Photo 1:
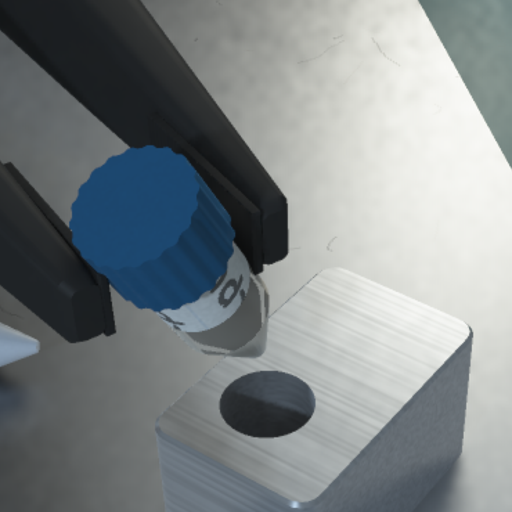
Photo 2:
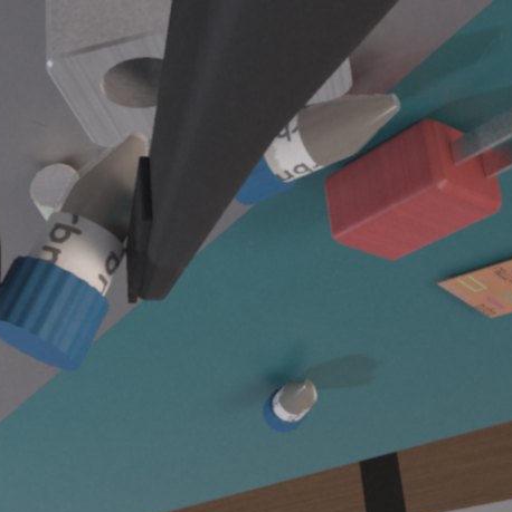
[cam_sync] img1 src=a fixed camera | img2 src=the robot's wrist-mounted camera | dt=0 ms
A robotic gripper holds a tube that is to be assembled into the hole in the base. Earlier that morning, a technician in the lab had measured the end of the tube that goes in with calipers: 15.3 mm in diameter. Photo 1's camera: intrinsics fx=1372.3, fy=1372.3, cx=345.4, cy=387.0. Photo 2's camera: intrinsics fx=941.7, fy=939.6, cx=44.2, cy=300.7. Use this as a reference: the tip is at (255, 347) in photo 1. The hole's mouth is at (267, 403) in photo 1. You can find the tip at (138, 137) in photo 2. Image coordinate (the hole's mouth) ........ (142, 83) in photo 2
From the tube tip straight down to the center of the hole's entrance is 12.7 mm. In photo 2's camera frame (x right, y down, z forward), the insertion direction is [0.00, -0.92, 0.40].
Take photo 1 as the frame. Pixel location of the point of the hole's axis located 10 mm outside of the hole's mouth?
(265, 359)
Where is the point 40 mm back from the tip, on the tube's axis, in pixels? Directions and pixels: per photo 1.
(148, 223)
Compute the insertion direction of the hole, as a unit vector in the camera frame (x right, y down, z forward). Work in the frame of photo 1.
[-0.01, 0.72, 0.69]
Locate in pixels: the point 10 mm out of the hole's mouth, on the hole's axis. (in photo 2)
(144, 127)
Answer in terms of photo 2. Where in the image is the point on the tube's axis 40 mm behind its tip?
(41, 321)
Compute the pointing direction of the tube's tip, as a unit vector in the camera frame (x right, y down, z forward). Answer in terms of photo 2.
[0.45, -0.86, 0.25]
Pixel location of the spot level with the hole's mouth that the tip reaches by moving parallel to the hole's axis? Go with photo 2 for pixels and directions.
(136, 81)
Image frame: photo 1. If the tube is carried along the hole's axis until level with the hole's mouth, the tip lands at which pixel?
(258, 403)
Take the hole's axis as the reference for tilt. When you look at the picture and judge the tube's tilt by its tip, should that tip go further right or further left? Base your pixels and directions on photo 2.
The tip should go further left.
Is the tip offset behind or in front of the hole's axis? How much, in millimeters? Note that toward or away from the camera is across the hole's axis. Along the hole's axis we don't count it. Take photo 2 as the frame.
In front, 1.0 mm
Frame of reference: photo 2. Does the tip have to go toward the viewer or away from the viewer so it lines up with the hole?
Away
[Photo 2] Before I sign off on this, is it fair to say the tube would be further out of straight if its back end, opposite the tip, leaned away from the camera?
Yes
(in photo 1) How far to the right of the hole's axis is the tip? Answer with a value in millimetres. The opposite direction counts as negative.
-1.5
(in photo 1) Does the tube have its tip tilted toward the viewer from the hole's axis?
No
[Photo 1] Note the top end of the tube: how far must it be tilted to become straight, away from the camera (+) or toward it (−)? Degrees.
20°
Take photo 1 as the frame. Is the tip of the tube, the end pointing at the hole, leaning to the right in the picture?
Yes
